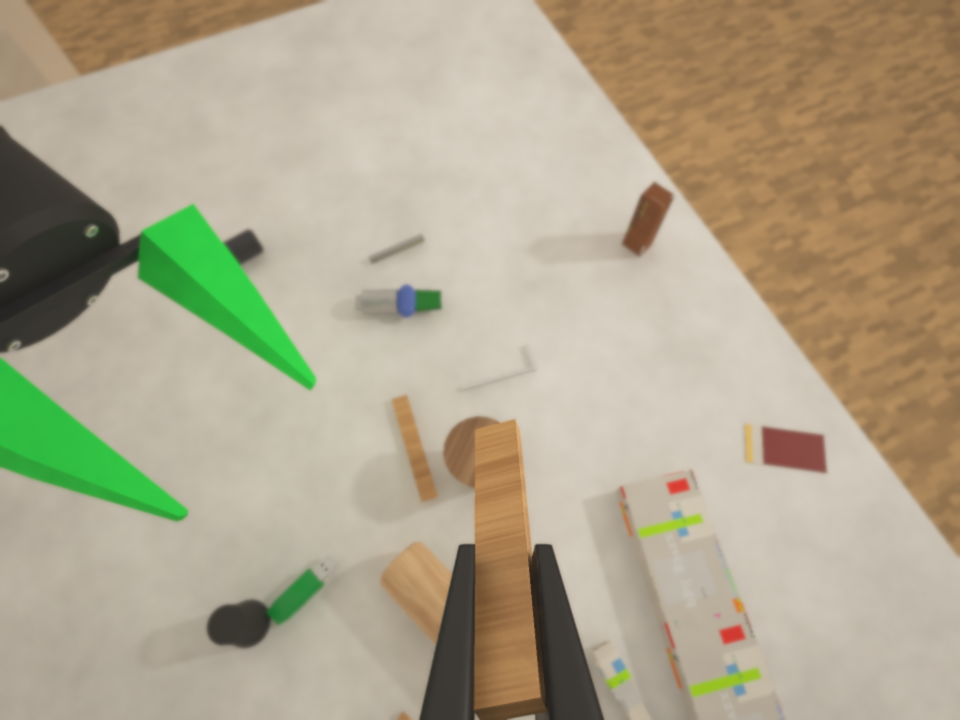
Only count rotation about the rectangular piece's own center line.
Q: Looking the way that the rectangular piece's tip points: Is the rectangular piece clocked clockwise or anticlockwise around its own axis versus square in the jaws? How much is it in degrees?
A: 19 deg anticlockwise
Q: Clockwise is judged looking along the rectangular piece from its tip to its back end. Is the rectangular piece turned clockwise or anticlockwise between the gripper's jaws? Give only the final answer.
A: clockwise
